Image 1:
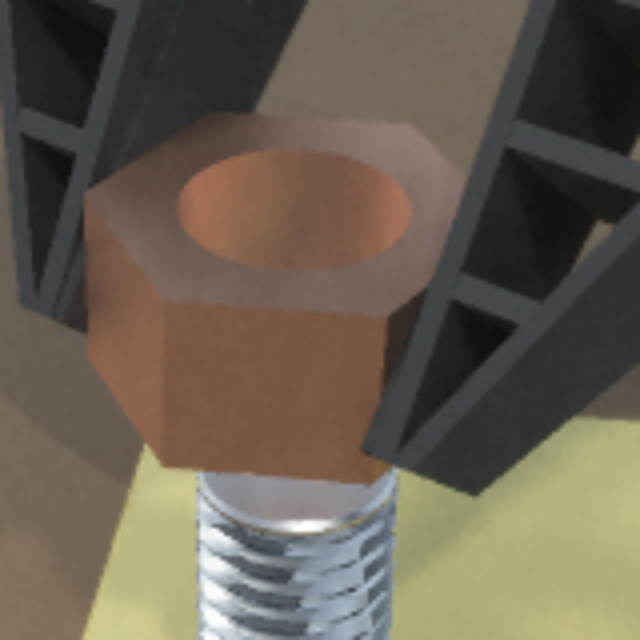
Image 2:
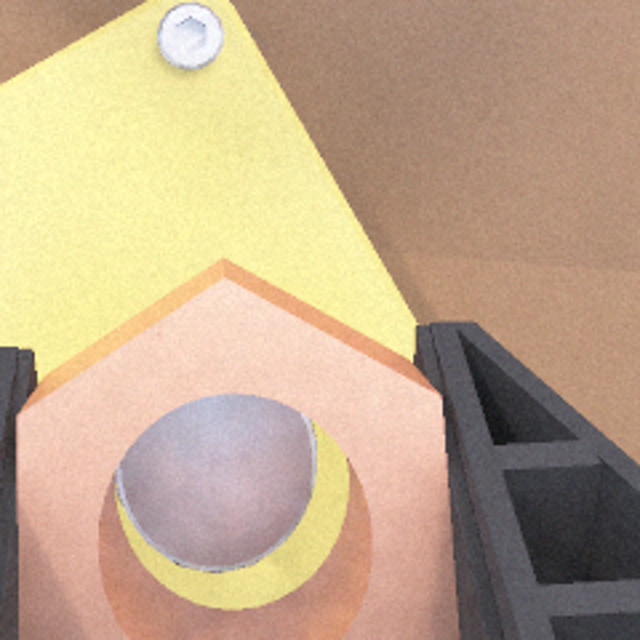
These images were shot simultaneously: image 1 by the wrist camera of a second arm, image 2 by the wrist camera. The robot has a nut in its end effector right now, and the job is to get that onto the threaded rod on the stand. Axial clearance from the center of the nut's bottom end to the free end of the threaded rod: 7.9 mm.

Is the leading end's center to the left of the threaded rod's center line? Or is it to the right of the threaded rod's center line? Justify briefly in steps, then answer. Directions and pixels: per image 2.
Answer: Leading end at [232, 479], threaded rod at [216, 460]
Gap along the axis ≈ 7.9 mm
Pushed straight on, it lands at [226, 451]
Its miss has a component of 10.0 px right
Scale that way ≈ 13.25 px/mm
Offset = 10.0 / 13.25 = 0.8 mm
=> right

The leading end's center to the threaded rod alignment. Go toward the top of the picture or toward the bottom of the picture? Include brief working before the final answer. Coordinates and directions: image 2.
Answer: Leading end at [232, 479], threaded rod at [216, 460]
Gap along the axis ≈ 7.9 mm
Pushed straight on, it lands at [226, 451]
Its miss has a component of 8.8 px toward the top of the picture
Scale that way ≈ 14.36 px/mm
Offset = 8.8 / 14.36 = 0.6 mm
=> down

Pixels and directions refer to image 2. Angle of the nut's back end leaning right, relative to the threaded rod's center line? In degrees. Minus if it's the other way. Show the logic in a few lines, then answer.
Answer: Leading end at [232, 479]
10 mm back along its center line: [234, 522]
If it were straight, that would be at [240, 522]
The difference has a component of 6.1 px left
At about 16.16 px/mm, that's 6.1 / 16.16 = 0.4 mm
Its back end leans asin(0.4 / 10) = 2° that way, so its leading end points right
=> -2
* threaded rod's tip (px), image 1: [296, 466]
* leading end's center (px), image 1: [285, 376]
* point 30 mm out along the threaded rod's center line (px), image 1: [304, 87]
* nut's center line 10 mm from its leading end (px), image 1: [291, 254]
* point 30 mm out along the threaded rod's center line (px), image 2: [239, 603]
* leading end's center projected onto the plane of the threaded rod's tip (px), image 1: [284, 466]
